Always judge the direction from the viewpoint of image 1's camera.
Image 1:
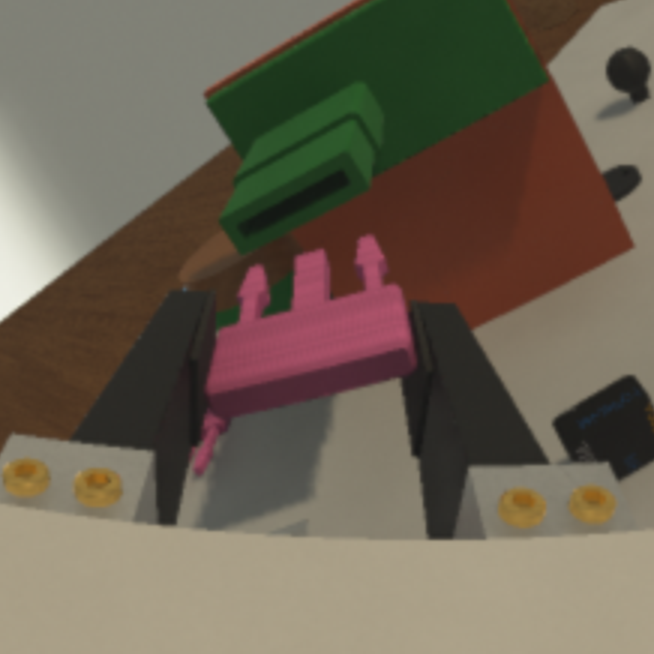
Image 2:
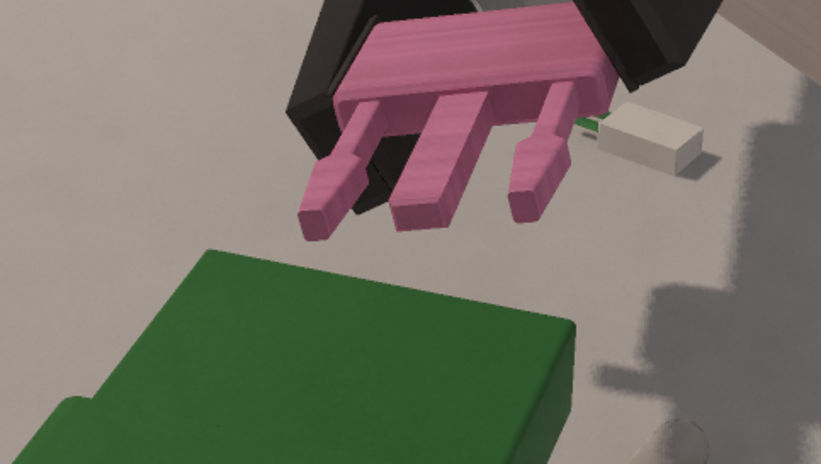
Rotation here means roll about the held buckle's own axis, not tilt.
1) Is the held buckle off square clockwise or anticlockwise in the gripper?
Anticlockwise
